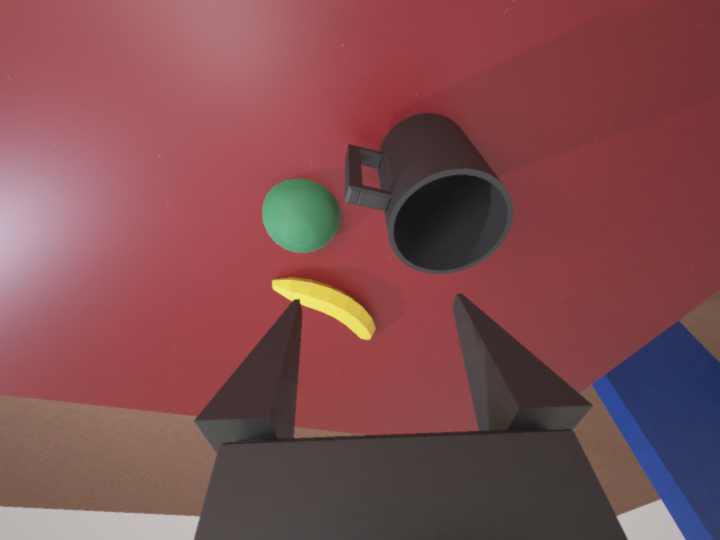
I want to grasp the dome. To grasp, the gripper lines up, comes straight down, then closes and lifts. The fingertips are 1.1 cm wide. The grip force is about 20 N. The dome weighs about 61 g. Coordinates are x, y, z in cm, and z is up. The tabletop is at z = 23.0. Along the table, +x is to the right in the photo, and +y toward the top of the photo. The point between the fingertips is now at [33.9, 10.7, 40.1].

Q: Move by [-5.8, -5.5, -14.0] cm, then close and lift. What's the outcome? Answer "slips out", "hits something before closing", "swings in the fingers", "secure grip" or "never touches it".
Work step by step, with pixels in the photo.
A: Open fingertips: [258, 234] and [340, 232]
Their height above the table: 3.1 cm
Way in: clear.
The fingers overlap it by 0.5 cm from their tips.
They meet a corner or a slope.
That's too steep for friction to hold.
Answer: slips out
